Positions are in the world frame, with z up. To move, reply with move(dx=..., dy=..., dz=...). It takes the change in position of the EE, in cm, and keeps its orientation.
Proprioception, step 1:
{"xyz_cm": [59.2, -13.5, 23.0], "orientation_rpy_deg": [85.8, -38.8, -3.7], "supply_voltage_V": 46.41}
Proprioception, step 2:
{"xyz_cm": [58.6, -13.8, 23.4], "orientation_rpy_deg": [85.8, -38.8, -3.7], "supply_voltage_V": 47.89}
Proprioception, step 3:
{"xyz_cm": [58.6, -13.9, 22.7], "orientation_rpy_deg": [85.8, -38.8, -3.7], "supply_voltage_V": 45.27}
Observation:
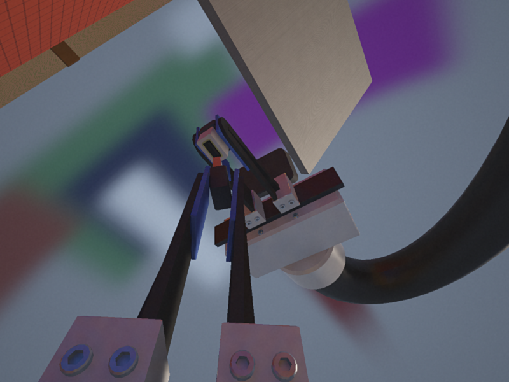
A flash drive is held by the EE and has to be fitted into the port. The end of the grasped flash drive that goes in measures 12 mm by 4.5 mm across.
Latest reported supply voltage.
45.27 V

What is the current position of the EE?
[58.6, -13.9, 22.7]

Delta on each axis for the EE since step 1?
[-0.6, -0.4, -0.3]
